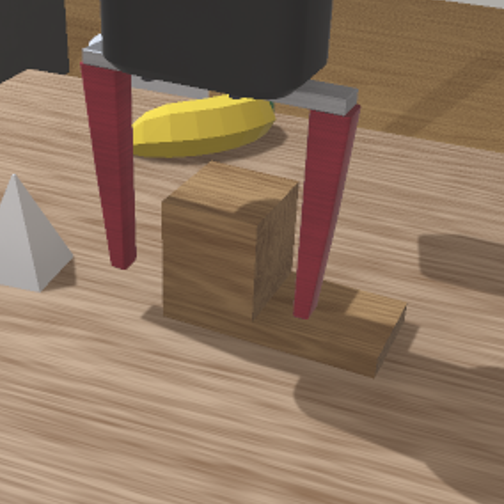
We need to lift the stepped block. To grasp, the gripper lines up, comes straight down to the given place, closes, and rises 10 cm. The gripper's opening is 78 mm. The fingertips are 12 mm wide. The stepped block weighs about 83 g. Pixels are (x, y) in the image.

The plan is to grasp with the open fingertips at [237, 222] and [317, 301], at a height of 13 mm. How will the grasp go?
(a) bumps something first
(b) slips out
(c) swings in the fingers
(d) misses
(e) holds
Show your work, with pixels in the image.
Way in: clear.
The fingers overlap it by 44 mm from their tips.
They meet a corner or a slope.
That's too steep for friction to hold.
Answer: b
